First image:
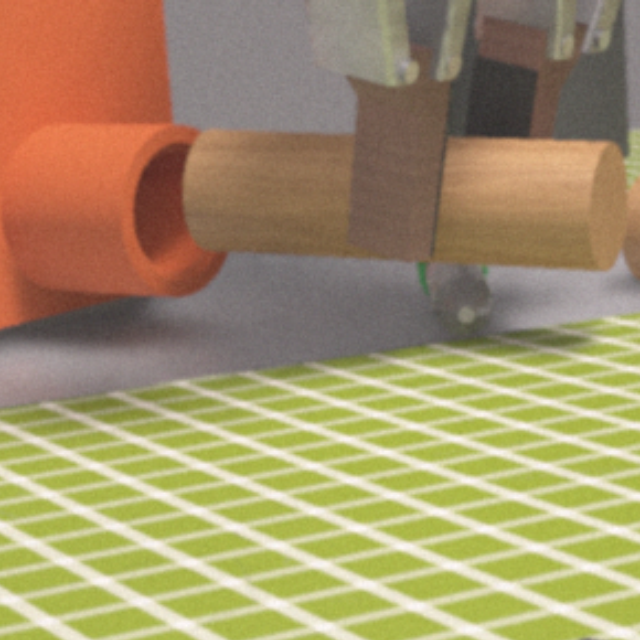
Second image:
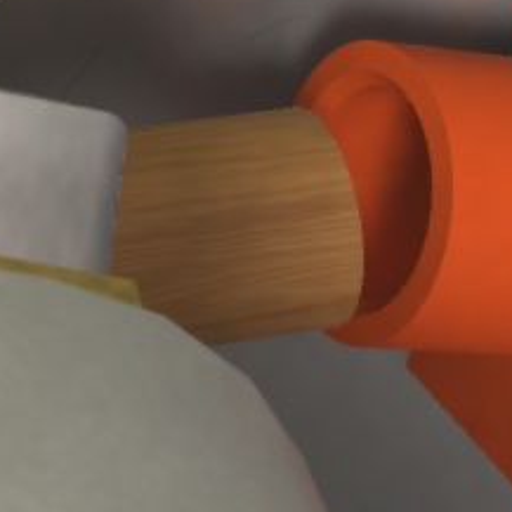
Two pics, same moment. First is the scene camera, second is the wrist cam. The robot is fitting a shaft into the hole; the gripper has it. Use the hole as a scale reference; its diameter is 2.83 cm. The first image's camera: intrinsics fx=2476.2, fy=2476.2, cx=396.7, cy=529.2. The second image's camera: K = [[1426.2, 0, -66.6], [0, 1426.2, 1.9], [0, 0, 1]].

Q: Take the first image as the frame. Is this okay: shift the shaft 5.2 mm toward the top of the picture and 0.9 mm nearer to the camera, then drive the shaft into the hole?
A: Not yet. That move goes the wrong way. Tilt the shaft's back end 15° nearer to the camera, pivoting on its tip. Move the shaft 5.2 mm toward the bottom of the picture and 0.9 mm nearer to the camera. Then slide it straight in.
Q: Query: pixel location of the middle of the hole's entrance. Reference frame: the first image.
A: (180, 211)
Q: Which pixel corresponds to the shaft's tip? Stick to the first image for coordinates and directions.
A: (210, 190)
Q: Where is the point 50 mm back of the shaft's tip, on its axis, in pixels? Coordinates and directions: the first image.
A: (410, 198)
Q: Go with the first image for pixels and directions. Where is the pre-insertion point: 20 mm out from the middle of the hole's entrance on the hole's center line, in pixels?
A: (245, 213)
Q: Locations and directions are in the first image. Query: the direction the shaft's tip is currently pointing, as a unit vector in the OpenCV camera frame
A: [-0.93, -0.09, 0.37]
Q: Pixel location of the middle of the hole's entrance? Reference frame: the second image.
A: (355, 191)
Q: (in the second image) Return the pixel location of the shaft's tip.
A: (313, 216)
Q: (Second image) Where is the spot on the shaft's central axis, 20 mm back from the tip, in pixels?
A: (162, 237)
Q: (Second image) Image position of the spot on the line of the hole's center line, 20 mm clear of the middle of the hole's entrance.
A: (220, 179)
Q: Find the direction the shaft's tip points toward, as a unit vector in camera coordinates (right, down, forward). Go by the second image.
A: [0.98, -0.11, 0.15]
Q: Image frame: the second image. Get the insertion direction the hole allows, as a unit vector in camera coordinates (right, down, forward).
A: [0.95, 0.11, 0.29]
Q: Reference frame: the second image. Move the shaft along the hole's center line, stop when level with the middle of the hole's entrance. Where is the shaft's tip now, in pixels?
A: (370, 221)
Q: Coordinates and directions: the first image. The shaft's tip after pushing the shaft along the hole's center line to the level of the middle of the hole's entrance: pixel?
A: (183, 189)
